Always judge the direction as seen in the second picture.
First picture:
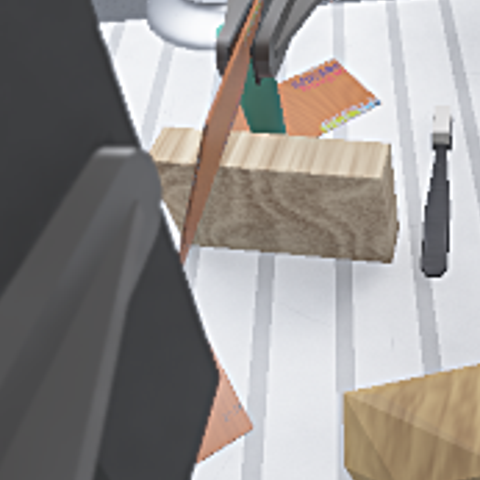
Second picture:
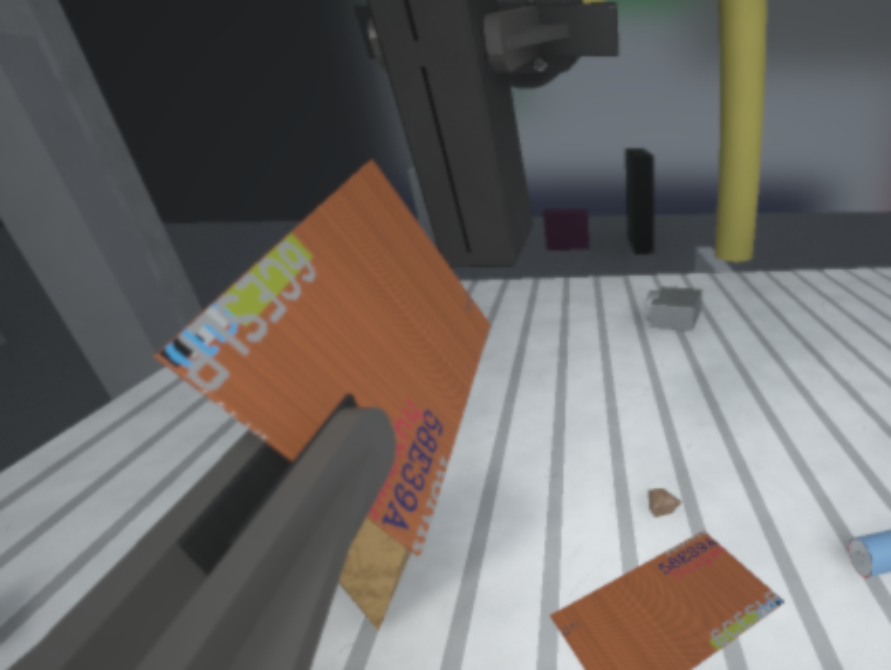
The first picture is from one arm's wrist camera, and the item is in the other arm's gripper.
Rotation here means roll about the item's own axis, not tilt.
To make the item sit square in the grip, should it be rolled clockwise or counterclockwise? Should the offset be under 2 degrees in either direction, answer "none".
Clockwise

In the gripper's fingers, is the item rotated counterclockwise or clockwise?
Counterclockwise
